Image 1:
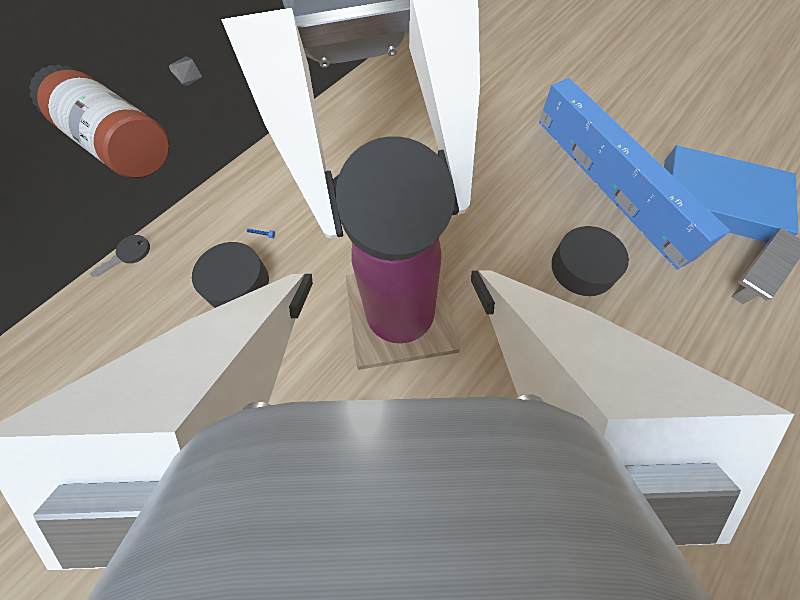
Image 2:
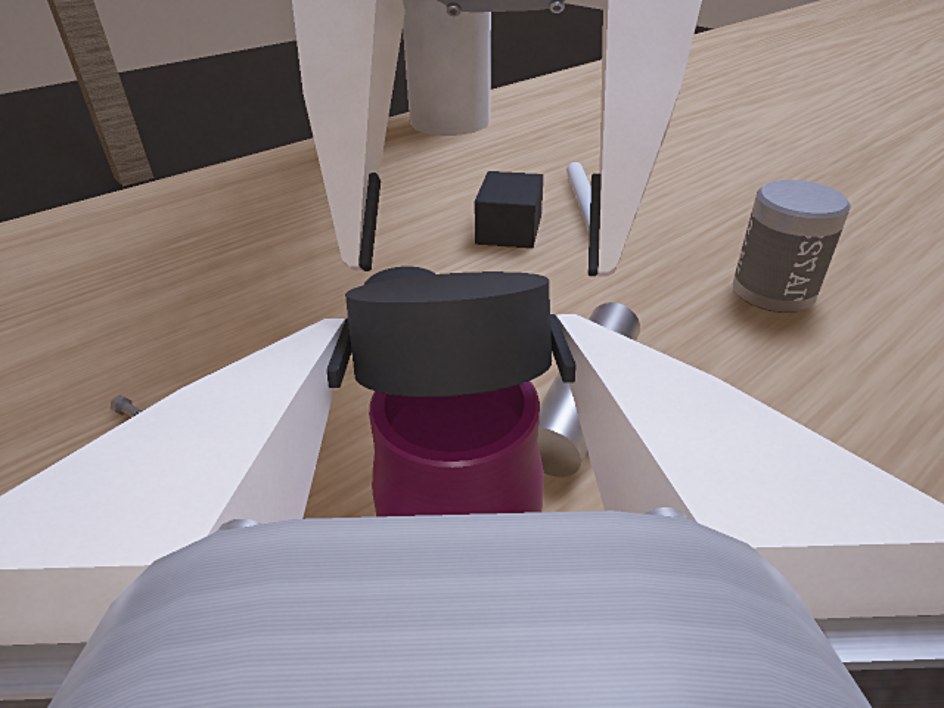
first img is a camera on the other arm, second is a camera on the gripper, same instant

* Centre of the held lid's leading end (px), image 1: (392, 207)
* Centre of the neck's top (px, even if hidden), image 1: (394, 222)
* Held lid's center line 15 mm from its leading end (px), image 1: (395, 197)
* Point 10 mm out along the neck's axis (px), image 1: (393, 208)
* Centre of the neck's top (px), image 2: (454, 400)
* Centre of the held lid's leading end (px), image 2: (453, 366)
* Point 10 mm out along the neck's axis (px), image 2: (452, 367)
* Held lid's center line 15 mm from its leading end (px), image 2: (448, 300)
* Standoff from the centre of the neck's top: 10 mm
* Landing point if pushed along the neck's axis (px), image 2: (455, 400)
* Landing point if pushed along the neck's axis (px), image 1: (393, 222)
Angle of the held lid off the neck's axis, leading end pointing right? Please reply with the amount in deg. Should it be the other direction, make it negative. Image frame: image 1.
-5
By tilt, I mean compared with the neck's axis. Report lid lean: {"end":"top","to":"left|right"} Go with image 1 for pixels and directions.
{"end":"top","to":"right"}
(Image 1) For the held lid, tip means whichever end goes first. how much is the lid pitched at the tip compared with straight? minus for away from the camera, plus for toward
-24°
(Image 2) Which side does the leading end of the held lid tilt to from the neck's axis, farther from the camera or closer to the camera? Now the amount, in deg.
Closer, 24°
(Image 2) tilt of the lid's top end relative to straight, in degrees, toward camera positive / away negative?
-24°
